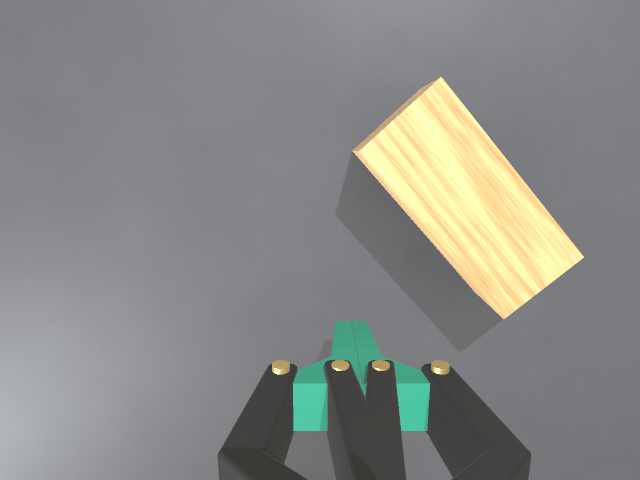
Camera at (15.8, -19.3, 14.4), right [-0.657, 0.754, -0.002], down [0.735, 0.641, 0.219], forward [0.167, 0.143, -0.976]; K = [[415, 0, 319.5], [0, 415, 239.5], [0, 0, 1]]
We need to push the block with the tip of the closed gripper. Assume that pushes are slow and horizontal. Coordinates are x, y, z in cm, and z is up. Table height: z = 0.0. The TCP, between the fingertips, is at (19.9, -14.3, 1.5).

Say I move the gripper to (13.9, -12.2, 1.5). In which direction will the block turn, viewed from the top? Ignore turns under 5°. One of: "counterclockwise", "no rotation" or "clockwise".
counterclockwise

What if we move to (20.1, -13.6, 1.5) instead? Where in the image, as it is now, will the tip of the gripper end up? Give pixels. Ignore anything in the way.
(363, 356)

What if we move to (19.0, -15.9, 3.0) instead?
(335, 306)
